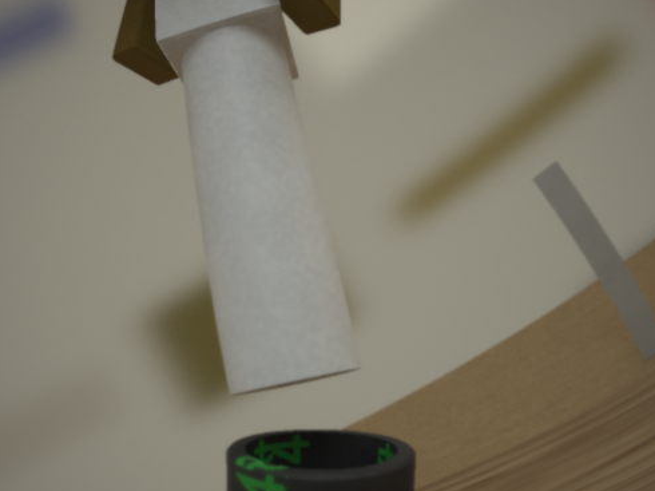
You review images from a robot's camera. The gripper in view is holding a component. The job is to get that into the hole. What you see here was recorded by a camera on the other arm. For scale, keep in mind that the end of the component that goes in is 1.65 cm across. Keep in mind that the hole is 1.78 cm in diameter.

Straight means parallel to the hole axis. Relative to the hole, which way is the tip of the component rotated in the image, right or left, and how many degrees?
Right, 13 degrees
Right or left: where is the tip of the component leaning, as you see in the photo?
right
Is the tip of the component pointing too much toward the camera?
Yes
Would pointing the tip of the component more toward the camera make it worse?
Yes
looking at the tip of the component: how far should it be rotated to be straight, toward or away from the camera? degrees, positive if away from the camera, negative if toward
+8°
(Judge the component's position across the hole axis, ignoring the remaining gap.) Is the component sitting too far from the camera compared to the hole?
Yes
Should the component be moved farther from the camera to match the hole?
No
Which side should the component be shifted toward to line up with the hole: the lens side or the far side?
the lens side
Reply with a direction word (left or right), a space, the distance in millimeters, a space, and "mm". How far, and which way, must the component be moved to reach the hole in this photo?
right 3 mm
